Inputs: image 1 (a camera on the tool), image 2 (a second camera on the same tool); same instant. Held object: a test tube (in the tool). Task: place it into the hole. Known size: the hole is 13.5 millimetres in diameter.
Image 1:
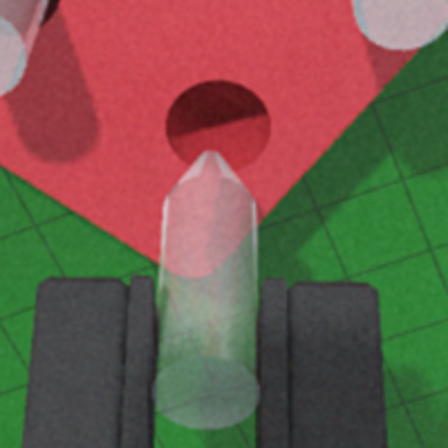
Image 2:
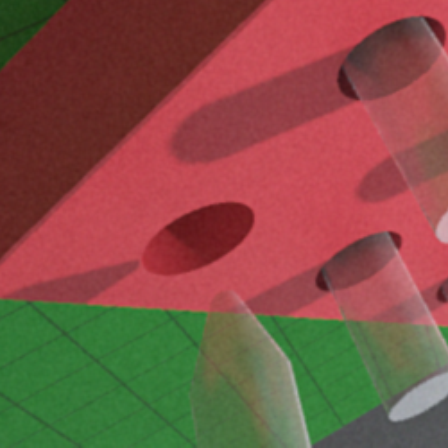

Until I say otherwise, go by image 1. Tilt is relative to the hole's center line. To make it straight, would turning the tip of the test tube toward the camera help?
No

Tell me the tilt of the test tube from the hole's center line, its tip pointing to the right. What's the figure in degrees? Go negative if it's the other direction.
-0.2

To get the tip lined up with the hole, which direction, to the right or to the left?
right

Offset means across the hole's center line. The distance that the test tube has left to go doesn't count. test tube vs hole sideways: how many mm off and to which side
1 mm, left
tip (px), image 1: (210, 159)
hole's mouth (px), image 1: (218, 127)
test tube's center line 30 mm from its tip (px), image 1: (207, 342)
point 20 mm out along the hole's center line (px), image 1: (216, 210)
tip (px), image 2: (223, 297)
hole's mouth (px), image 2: (199, 239)
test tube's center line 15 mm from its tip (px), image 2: (251, 433)
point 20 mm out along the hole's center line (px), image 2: (262, 400)
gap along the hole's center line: 0.008 m
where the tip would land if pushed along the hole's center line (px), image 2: (199, 235)
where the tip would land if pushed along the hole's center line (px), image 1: (211, 128)
